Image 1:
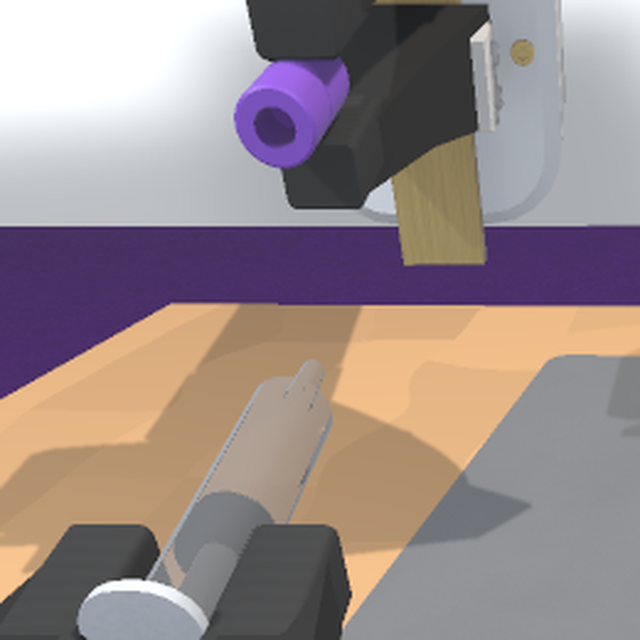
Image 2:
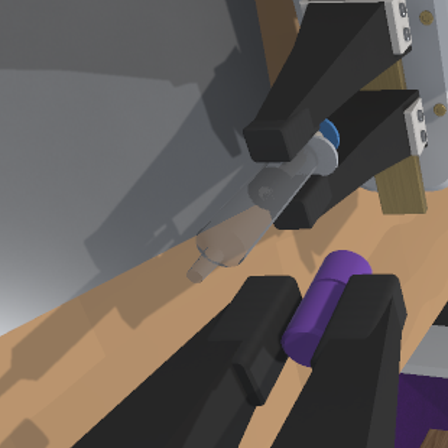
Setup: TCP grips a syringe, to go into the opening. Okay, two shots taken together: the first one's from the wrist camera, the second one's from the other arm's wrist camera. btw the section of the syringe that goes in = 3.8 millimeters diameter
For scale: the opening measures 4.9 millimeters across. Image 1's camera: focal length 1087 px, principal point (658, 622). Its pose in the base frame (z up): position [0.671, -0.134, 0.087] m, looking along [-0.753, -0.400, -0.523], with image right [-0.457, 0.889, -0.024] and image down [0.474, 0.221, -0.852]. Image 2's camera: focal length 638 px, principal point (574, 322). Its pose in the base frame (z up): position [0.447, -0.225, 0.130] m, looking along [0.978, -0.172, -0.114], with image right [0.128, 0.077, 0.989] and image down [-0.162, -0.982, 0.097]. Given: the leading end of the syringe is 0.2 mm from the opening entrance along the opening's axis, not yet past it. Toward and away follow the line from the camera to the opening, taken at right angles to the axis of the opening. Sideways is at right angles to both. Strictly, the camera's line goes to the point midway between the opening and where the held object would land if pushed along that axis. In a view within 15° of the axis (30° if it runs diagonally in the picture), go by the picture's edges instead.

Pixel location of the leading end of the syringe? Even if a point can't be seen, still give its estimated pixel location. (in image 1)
(314, 369)
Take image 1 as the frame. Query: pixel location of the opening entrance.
(275, 128)
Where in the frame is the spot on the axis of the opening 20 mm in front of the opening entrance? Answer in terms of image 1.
(232, 183)
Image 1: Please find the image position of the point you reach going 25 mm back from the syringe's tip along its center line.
(264, 466)
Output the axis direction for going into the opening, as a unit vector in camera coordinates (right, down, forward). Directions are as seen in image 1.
[-0.05, -0.64, 0.77]
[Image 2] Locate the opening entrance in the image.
(348, 269)
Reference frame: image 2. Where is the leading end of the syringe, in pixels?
(194, 277)
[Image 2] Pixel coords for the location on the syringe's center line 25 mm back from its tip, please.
(246, 218)
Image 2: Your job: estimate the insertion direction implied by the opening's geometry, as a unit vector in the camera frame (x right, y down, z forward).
[0.00, 0.64, -0.77]
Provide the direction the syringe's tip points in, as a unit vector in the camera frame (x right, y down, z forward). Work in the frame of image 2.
[0.00, 0.60, -0.80]
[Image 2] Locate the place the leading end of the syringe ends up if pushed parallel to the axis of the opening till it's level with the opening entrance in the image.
(193, 277)
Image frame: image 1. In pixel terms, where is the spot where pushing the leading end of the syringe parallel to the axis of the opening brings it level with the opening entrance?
(314, 368)
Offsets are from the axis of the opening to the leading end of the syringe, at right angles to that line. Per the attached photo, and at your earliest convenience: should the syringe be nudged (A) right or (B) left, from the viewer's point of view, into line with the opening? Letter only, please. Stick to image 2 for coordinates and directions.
A
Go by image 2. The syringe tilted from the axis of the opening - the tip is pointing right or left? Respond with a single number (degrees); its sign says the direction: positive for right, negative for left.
-2
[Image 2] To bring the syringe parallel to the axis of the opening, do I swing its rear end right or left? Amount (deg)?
left, 2°
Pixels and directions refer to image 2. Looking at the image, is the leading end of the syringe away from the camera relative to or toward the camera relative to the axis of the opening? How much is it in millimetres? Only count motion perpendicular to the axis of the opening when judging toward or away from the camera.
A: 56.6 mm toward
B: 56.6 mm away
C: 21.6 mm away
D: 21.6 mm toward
C
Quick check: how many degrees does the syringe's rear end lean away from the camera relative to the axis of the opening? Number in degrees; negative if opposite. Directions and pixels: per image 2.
2
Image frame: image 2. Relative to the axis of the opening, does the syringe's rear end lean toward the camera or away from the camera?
away
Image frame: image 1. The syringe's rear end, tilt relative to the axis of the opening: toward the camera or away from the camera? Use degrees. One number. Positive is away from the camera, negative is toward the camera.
1
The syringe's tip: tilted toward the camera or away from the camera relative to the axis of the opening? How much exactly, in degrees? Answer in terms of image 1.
toward, 1°
